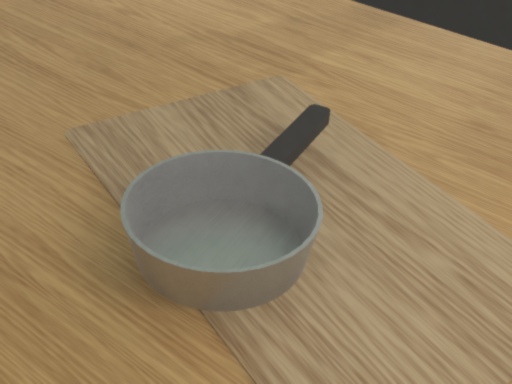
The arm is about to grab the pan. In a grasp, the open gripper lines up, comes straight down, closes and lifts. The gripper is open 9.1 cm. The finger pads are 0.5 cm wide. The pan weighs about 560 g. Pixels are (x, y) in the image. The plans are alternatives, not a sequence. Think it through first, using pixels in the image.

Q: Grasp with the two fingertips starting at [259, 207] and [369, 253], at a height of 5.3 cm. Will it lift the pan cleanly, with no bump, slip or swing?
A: Way in: clear.
Between the pads: nothing. They close 0.6 cm short of it.
Answer: No.

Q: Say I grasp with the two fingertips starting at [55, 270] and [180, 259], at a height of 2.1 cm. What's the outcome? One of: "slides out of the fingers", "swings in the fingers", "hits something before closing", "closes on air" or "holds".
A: Way in: clear.
The fingers overlap it by 2.6 cm from their tips.
Width at the pads: 1.0 cm
Once gripped, the pads press on it about 20° from head-on.
Weight: about 560 g
Center of mass: [226, 229], 8.0 cm horizontally from the middle of where it's gripped
That's more twist than the pads can resist.
Answer: swings in the fingers
